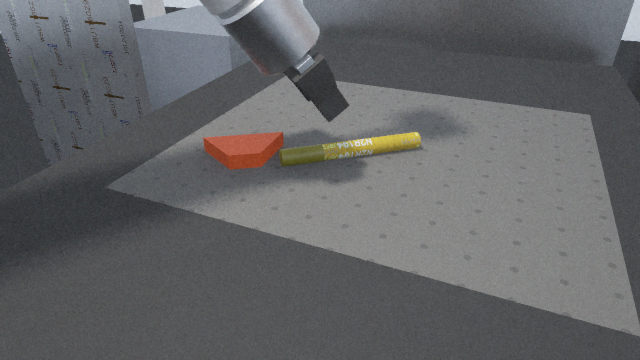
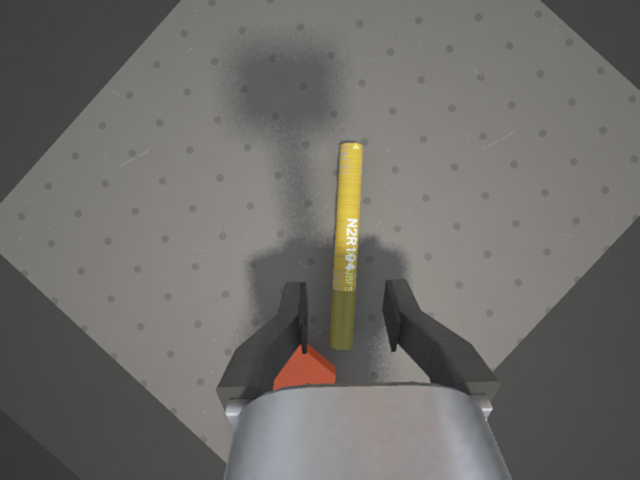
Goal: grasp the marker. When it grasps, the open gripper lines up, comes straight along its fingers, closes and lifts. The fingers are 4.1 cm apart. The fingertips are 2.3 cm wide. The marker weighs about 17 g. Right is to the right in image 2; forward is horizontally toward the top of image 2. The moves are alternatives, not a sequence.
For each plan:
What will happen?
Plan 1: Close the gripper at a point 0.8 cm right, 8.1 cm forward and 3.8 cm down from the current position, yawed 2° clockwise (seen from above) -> It slips out of the fingers as they lift.
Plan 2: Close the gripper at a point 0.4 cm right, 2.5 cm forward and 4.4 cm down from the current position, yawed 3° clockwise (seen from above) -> It's held firmly, and lifts cleanly.
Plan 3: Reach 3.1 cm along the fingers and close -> The fingers miss it, and close on air.
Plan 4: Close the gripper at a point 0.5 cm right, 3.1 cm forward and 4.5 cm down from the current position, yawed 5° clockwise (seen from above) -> It's held firmly, and lifts cleanly.
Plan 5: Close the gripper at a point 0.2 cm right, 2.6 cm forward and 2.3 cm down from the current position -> The fingers miss it, and close on air.
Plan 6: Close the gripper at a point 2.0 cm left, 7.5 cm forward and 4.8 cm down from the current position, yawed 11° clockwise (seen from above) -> A finger hits the marker on the way in.
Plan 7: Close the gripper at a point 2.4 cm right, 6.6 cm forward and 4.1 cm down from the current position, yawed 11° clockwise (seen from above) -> A finger hits the marker on the way in.
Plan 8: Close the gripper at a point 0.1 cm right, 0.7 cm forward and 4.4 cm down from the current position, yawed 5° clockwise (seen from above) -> It's held firmly, and lifts cleanly.
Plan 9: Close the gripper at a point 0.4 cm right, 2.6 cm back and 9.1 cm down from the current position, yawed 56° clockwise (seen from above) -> A finger hits the trapezoidal block on the way in.
